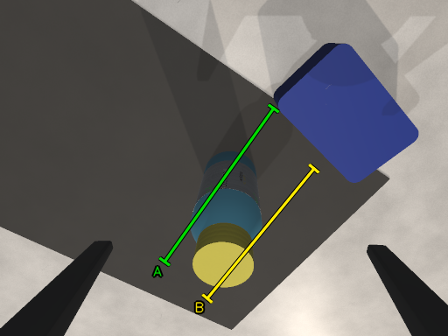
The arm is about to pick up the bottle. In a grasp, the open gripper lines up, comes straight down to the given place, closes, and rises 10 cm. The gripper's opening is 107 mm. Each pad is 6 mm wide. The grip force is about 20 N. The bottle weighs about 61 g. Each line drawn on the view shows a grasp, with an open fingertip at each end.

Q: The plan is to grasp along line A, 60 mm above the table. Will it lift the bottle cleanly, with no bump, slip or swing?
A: No
